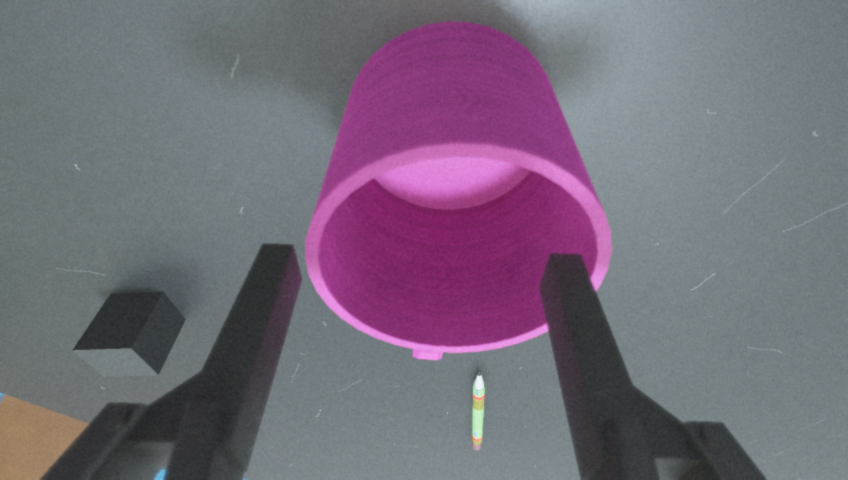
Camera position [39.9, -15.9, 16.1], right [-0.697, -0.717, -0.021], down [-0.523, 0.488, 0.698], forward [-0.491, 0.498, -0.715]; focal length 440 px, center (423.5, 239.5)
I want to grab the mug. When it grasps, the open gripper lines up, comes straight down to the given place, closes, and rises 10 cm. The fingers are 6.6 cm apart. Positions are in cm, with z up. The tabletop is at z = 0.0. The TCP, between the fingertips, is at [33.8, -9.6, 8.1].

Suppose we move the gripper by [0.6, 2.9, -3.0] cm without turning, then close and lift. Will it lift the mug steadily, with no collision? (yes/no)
yes

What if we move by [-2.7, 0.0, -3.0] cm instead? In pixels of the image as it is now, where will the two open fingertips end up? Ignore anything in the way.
[383, 237] and [572, 244]

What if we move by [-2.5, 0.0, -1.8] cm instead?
[375, 260] and [577, 267]
